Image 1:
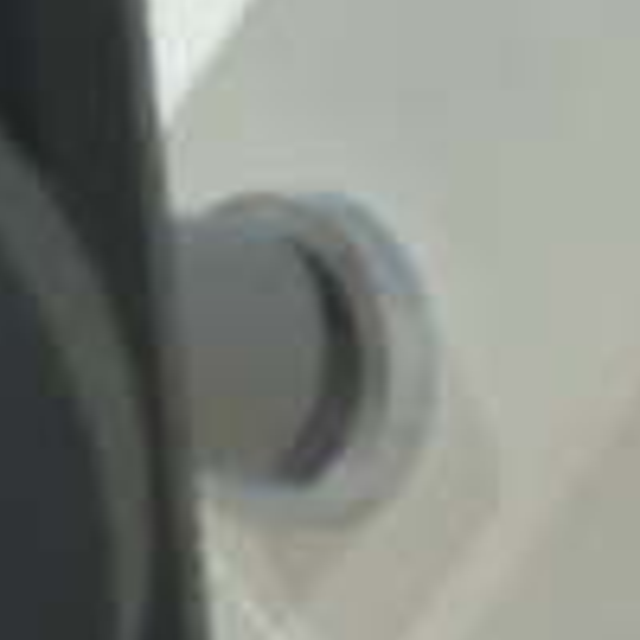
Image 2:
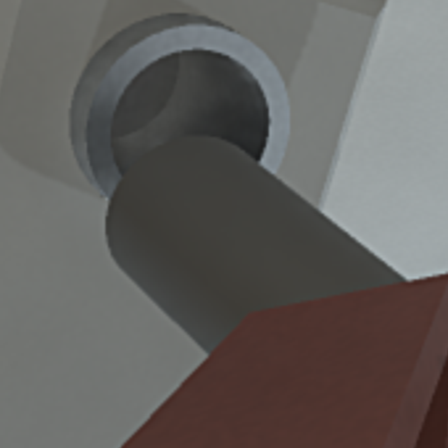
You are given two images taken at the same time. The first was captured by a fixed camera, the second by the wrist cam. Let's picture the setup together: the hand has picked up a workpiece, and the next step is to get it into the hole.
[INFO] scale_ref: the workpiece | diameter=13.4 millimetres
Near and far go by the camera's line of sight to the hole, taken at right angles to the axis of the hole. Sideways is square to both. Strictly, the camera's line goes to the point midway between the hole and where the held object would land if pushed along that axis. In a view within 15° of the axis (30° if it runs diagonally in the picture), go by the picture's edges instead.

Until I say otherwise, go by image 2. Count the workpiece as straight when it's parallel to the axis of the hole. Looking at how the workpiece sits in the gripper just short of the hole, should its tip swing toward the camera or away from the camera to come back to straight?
Its tip should swing 3.7° away from the camera.
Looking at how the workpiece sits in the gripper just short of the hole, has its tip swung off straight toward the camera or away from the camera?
Its tip has swung 3.7° toward the camera.
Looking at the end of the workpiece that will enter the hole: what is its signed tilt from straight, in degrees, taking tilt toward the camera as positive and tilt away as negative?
3.7°
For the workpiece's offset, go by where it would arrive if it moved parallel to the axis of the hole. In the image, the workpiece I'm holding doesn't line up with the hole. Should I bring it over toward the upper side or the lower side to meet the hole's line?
upper
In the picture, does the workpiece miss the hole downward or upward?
It misses downward in the picture.
